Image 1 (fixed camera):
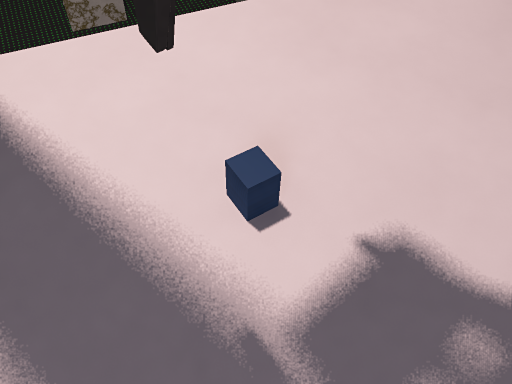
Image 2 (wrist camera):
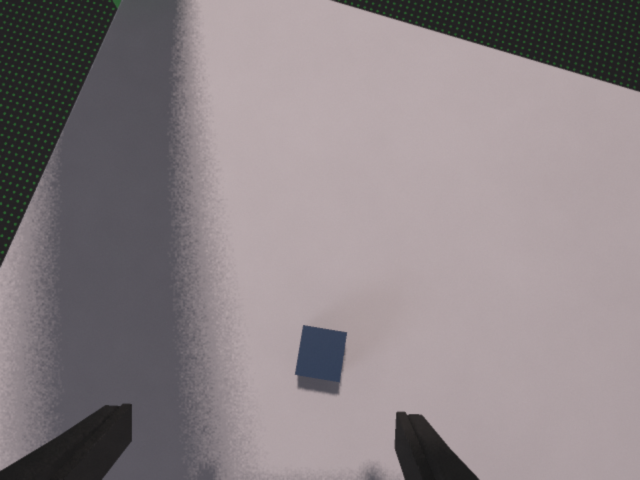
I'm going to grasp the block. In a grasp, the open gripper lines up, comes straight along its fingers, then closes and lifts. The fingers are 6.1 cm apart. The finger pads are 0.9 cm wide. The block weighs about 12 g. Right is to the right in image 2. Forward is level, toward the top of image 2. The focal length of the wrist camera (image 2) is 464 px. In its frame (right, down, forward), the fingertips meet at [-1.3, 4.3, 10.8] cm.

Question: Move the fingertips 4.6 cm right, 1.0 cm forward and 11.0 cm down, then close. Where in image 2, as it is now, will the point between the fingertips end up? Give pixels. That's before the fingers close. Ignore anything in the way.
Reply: [385, 355]

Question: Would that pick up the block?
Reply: No
